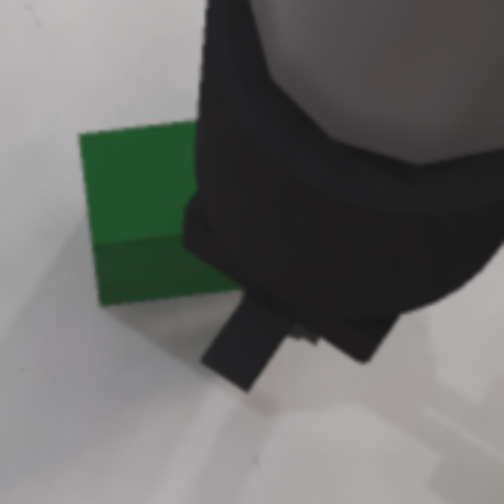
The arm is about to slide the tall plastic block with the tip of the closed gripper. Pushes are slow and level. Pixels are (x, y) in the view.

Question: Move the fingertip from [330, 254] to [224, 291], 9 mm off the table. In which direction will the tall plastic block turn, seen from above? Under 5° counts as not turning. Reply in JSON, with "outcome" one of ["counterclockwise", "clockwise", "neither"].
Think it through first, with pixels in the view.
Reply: In the view, it goes mostly left.
The center of mass is at [175, 215]. Projected to the push's height, it's at [174, 239].
The push's line passes below the center of mass.
Pushing left, below the center of mass, turns it clockwise.
Answer: {"outcome": "clockwise"}
